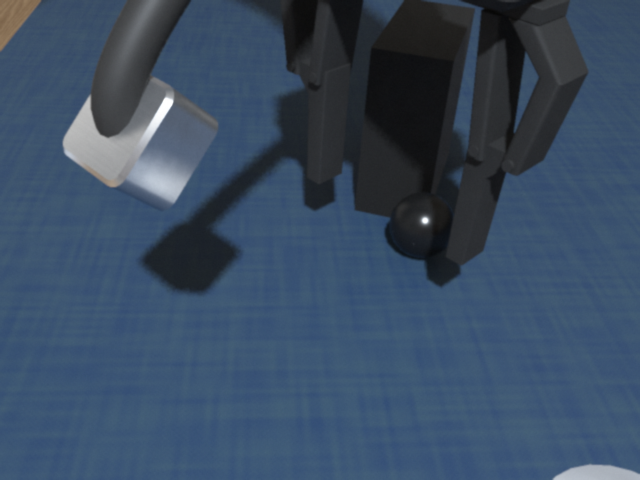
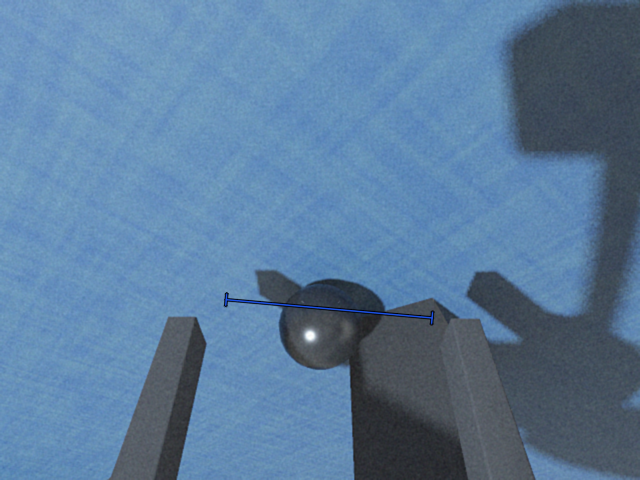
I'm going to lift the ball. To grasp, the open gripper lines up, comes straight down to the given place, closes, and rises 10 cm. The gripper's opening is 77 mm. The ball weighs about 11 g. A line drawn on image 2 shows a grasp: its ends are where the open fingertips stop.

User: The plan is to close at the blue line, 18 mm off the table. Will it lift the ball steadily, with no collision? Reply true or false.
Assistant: false

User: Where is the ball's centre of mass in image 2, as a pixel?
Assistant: (320, 326)
